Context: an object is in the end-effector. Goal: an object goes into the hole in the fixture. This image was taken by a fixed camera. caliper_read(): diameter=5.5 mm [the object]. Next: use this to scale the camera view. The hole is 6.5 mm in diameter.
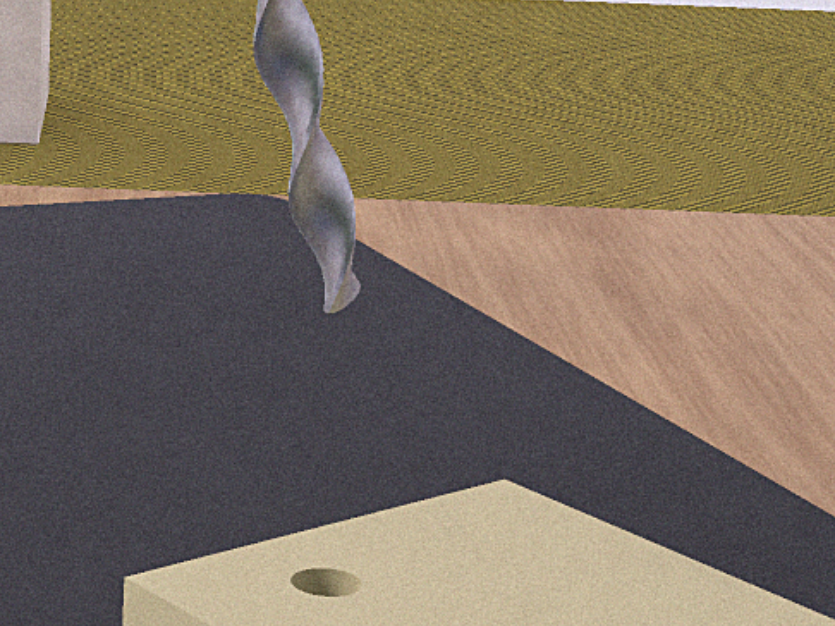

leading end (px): (342, 297)
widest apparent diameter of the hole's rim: 72 px
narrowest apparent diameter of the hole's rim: 28 px
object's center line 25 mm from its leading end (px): (283, 34)
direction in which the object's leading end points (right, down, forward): [0.23, 0.85, 0.47]
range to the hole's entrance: 22.1 cm

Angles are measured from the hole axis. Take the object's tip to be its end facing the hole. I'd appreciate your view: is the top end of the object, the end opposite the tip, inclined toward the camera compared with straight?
Yes

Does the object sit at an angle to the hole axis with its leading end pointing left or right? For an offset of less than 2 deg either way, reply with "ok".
right

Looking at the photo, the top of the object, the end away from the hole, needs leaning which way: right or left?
right
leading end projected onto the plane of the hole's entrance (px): (323, 584)
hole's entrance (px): (326, 582)
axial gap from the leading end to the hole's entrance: 26.9 mm
